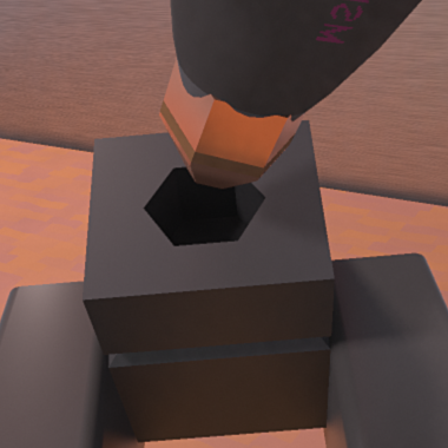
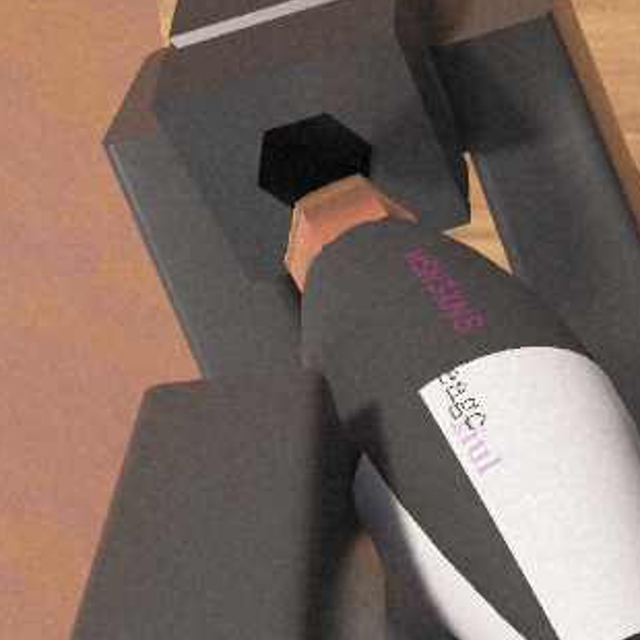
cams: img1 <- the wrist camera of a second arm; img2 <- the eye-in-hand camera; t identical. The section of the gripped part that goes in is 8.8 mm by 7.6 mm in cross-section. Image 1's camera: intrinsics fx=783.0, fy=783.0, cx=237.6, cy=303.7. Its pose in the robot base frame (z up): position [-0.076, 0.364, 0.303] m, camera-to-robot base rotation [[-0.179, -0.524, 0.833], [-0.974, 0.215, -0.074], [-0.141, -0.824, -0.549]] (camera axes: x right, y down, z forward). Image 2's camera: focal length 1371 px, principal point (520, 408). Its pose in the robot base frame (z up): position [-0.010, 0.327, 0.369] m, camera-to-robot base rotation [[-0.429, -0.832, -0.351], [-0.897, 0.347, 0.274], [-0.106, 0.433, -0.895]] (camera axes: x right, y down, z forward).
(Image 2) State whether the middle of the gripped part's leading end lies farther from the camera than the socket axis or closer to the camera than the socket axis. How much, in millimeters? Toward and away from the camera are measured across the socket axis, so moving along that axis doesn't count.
Farther, 0.2 mm
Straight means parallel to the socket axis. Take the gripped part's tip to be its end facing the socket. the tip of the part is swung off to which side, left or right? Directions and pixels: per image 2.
left
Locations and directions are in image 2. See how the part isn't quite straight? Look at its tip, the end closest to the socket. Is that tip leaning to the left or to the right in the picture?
Left
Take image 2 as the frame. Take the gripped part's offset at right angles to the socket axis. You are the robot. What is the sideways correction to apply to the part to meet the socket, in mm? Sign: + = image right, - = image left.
-1.0 mm
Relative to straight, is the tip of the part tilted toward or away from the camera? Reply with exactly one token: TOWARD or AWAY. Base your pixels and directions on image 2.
AWAY
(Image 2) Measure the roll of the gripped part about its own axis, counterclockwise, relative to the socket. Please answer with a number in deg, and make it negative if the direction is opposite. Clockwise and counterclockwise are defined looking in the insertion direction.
-4
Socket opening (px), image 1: (204, 202)
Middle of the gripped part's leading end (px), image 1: (210, 168)
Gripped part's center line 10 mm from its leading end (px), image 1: (256, 53)
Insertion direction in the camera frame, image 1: [0.07, 0.58, 0.81]
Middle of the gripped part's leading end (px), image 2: (328, 206)
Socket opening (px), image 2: (317, 168)
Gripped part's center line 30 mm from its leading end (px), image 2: (508, 488)
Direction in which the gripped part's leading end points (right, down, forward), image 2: [-0.41, -0.59, 0.70]
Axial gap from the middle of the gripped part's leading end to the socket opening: 4.0 mm
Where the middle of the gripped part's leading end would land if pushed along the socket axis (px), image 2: (331, 172)
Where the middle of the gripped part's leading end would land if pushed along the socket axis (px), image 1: (215, 208)
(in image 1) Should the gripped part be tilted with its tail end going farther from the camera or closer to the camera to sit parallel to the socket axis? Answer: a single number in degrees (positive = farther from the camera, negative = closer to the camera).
4
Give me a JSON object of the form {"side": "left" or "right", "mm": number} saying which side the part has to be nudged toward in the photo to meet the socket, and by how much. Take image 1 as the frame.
{"side": "left", "mm": 0.7}
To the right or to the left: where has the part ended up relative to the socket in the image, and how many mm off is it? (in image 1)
To the right, 0.7 mm
